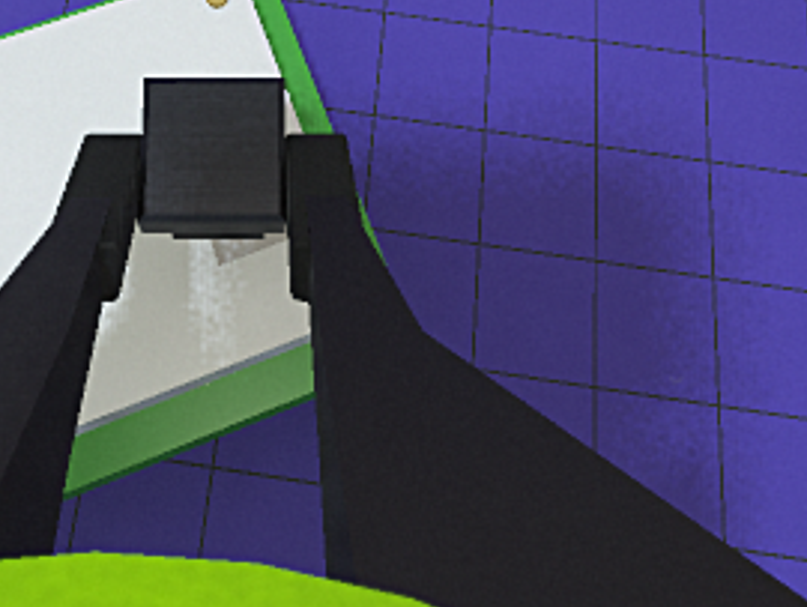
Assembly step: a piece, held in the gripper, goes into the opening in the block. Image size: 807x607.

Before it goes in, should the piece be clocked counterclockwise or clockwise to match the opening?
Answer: counterclockwise

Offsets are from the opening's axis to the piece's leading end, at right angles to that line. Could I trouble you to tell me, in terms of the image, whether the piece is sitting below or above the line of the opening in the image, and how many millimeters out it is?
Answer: Above, 1.1 mm

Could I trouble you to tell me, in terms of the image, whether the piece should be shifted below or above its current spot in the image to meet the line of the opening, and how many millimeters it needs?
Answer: Below, 1.1 mm

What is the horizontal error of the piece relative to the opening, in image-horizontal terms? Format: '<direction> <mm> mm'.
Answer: left 4.4 mm

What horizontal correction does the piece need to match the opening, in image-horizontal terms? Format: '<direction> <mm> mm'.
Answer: right 4.4 mm
